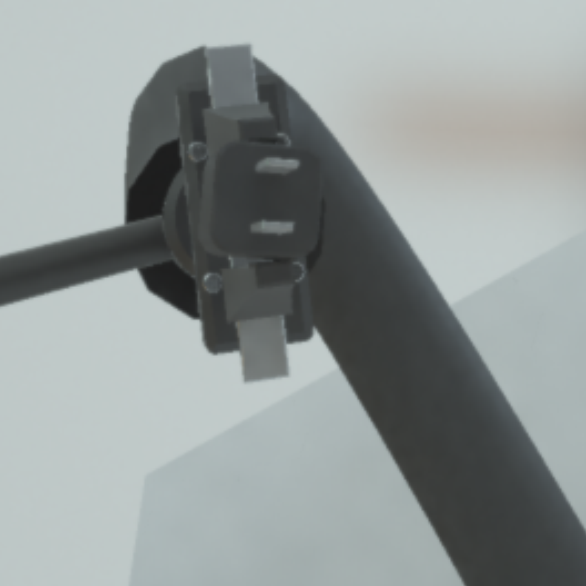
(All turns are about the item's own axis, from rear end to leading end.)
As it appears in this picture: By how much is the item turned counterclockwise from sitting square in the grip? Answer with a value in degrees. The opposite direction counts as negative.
-11
